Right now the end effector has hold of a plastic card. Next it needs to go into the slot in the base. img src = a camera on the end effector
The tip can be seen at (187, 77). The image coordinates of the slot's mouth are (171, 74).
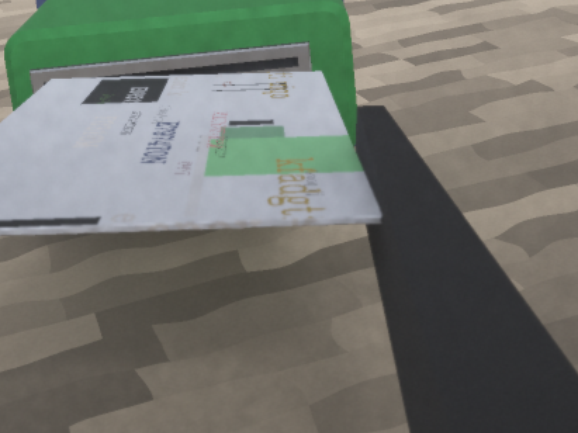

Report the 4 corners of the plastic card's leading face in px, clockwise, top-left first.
(58, 78), (314, 71), (314, 75), (58, 83)
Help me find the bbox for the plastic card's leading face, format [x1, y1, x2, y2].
[58, 71, 314, 83]
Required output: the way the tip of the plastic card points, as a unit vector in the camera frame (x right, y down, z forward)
[-0.03, -0.07, 1.00]
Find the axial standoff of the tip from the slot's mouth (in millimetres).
14.1
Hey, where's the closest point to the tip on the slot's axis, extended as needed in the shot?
(164, 96)
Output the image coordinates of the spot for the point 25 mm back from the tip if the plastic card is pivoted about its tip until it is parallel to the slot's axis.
(176, 122)
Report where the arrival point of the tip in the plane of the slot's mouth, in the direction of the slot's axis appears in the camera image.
(192, 56)
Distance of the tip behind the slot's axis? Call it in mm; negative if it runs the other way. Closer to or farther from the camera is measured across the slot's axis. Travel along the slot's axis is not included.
-5.1
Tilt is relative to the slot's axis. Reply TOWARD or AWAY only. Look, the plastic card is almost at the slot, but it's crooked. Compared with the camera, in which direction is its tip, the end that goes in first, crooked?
AWAY
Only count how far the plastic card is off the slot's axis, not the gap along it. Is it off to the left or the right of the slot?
right
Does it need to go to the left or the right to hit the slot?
left
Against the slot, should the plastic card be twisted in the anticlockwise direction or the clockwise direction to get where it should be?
anticlockwise
